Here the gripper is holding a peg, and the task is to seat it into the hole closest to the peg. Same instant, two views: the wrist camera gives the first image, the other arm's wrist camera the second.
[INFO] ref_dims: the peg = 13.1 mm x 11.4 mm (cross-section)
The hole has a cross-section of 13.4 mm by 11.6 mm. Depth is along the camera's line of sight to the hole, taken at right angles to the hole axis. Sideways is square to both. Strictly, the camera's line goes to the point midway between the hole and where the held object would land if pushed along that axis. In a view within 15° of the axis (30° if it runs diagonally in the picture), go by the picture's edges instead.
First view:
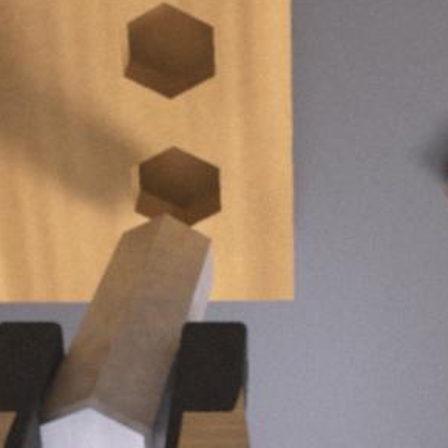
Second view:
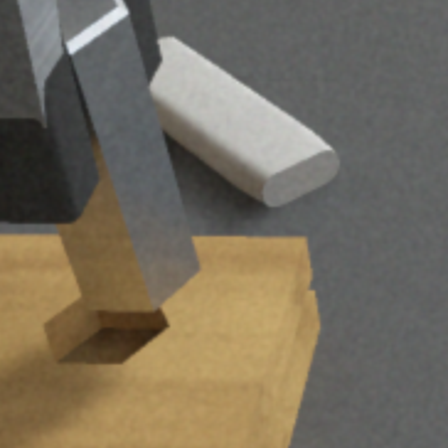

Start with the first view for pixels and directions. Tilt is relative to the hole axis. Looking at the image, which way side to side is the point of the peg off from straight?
Right
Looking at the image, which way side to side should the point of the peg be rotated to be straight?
Left
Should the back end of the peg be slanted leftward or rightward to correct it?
It should be slanted rightward.
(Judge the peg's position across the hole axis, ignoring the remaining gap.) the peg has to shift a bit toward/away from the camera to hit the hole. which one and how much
toward, 4.8 mm
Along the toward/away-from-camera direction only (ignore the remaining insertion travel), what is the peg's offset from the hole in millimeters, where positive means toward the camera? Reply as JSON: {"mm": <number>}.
{"mm": -4.8}
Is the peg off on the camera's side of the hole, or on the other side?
the other side
